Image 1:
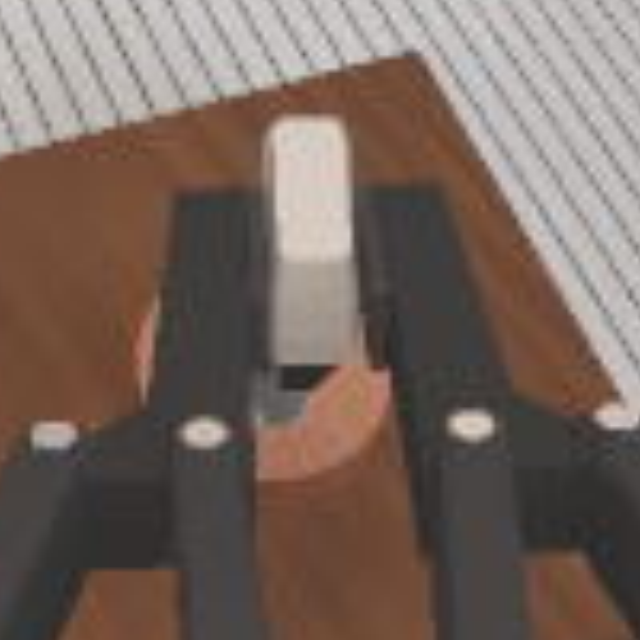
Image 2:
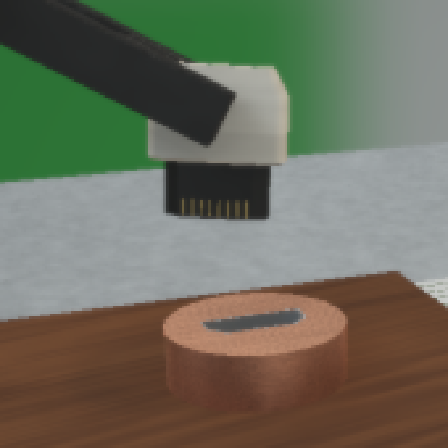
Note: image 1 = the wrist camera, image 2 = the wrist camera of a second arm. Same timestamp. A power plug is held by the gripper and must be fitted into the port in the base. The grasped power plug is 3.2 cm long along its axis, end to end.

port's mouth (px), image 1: (264, 362)
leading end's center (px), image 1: (306, 323)
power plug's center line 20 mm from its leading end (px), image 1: (309, 242)
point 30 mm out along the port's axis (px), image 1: (290, 263)
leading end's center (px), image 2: (216, 216)
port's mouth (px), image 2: (255, 321)
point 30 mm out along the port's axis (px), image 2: (251, 193)
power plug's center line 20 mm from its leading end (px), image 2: (219, 123)
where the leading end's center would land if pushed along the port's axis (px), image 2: (222, 325)
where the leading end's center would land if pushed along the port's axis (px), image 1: (282, 403)
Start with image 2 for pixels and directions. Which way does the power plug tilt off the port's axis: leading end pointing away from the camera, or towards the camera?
towards
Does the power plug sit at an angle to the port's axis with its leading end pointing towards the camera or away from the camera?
towards
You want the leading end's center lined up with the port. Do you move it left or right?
right
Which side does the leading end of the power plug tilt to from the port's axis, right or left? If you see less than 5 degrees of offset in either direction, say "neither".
neither
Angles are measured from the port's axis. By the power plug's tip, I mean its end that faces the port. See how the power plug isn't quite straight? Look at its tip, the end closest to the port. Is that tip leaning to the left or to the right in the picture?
Left
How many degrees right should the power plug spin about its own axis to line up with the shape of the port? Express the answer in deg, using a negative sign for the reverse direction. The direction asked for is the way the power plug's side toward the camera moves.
+22
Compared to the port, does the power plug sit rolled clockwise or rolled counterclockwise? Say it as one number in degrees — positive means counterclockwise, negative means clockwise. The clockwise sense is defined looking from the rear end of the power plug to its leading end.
-22
